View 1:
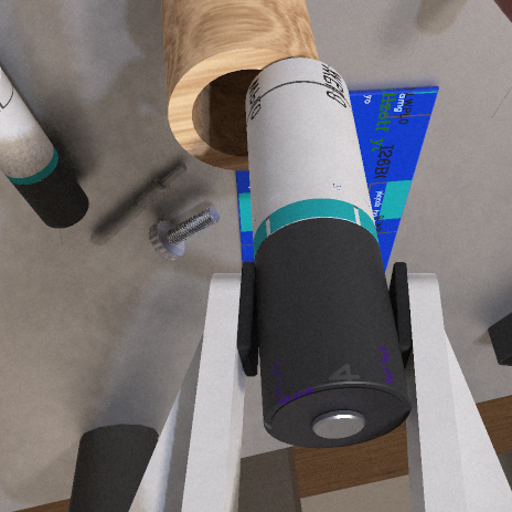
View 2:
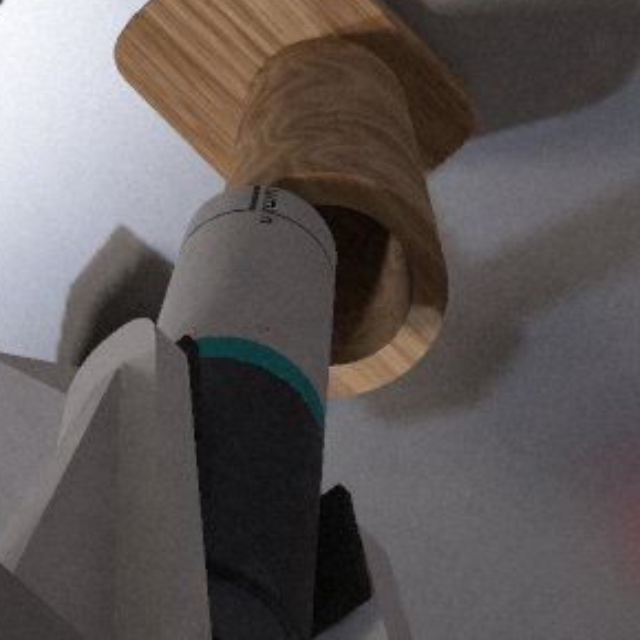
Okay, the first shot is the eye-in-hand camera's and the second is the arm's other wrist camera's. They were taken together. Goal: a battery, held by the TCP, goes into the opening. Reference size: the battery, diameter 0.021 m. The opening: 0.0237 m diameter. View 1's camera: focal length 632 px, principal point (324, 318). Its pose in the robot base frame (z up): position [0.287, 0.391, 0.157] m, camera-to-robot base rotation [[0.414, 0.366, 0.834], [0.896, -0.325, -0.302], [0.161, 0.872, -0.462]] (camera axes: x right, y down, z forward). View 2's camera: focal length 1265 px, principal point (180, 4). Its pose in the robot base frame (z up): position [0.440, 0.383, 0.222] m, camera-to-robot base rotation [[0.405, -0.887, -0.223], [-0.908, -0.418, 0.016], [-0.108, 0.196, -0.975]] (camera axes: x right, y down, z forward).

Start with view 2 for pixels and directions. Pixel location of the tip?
(259, 253)

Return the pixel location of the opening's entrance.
(326, 286)

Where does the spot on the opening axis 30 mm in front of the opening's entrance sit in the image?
(327, 394)

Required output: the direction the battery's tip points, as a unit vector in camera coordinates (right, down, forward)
[0.15, -0.30, 0.94]

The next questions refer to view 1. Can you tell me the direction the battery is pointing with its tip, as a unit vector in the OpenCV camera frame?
[-0.11, -0.82, 0.56]

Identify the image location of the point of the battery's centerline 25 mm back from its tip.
(308, 191)

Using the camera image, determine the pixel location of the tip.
(297, 103)

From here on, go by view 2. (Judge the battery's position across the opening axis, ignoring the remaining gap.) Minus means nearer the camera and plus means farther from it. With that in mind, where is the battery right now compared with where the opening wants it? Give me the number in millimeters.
-5 mm

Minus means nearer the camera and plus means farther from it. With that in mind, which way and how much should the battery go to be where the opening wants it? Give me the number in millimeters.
+5 mm

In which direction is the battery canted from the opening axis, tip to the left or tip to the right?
Right

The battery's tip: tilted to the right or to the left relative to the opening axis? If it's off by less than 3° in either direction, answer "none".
none

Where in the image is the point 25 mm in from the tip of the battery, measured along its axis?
(239, 357)

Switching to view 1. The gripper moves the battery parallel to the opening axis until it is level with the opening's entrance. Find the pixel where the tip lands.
(296, 97)

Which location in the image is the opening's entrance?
(249, 116)

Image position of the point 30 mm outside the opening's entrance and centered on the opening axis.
(267, 233)

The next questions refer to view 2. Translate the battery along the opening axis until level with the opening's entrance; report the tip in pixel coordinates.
(259, 249)

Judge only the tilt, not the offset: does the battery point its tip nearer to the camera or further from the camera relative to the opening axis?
Nearer

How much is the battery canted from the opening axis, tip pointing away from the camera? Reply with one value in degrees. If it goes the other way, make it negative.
-6
